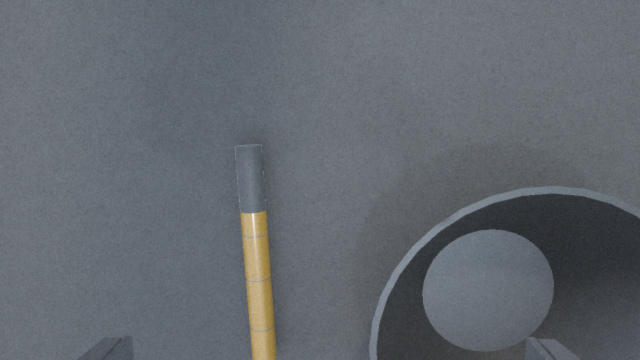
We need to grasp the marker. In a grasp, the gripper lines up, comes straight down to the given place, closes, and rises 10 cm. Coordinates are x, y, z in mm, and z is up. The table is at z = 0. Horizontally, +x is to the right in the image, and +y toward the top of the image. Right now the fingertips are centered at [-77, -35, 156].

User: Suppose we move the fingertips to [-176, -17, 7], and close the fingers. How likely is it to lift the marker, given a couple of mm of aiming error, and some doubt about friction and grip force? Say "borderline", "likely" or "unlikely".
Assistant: unlikely
